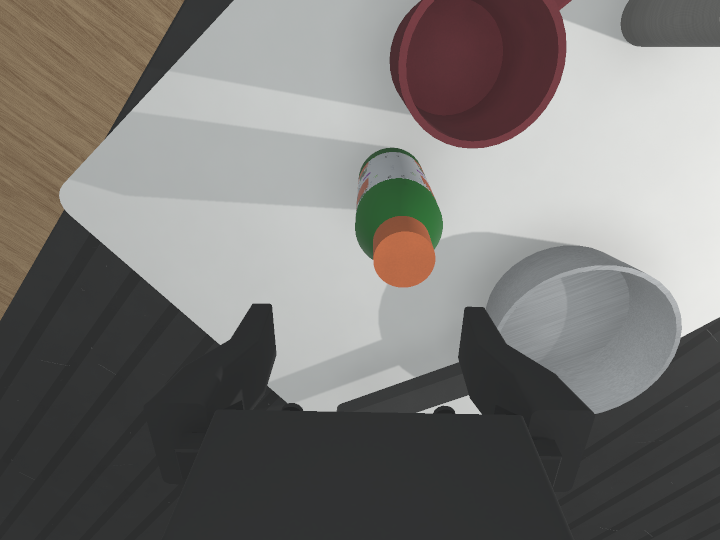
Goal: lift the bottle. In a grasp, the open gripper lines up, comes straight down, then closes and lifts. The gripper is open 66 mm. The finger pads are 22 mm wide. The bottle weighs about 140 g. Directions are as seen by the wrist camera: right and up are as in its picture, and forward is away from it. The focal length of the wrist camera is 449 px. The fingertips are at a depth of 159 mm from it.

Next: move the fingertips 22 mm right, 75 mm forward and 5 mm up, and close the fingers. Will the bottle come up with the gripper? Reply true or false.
false
